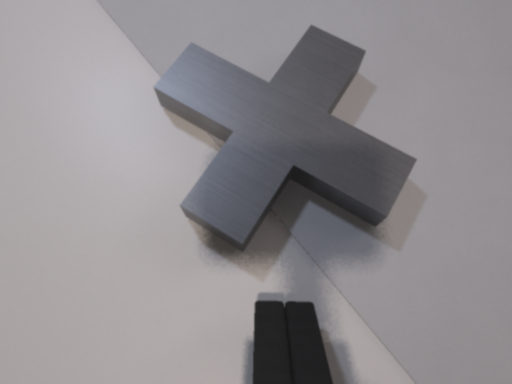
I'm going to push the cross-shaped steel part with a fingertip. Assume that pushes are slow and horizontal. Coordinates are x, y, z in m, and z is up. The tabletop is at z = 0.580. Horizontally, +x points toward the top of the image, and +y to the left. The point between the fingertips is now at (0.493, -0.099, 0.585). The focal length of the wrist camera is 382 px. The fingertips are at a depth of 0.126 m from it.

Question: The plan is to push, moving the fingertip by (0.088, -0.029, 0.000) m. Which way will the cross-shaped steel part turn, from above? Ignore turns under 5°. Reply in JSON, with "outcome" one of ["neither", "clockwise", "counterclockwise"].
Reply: {"outcome": "counterclockwise"}

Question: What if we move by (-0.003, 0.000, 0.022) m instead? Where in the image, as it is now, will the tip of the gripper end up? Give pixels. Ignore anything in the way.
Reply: (289, 327)
